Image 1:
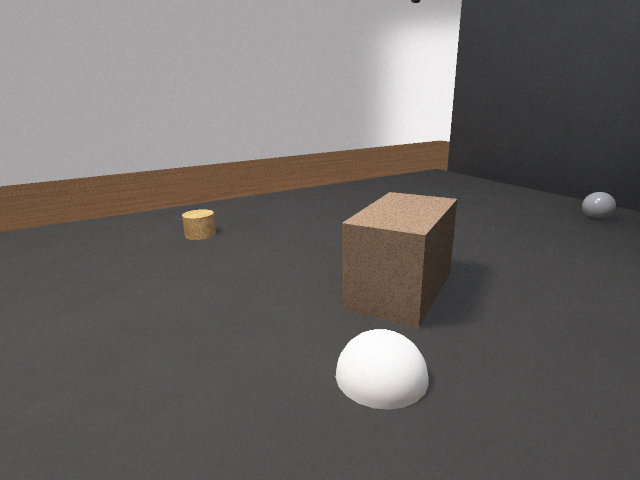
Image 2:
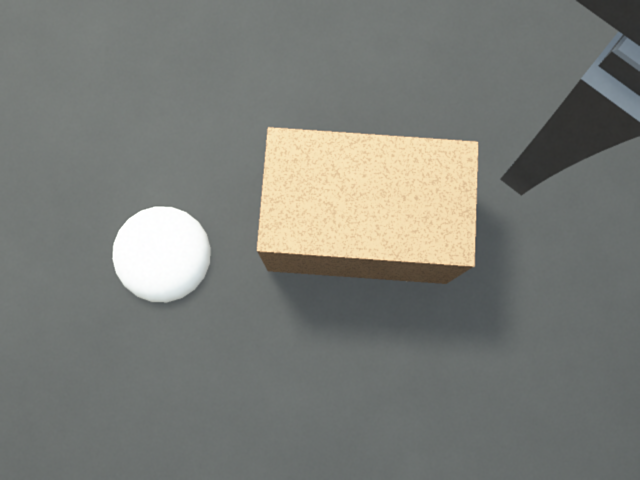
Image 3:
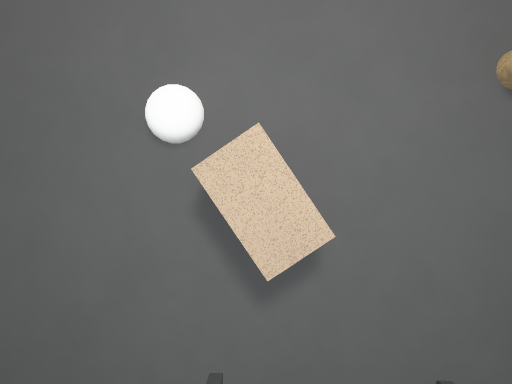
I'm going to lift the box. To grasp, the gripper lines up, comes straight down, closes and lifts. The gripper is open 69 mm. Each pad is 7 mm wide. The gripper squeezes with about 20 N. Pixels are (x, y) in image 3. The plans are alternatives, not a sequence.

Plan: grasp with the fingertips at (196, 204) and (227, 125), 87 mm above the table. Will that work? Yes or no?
No

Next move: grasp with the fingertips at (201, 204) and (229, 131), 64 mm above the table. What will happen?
It slips out as the fingers close.

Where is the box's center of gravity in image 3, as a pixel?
(263, 199)
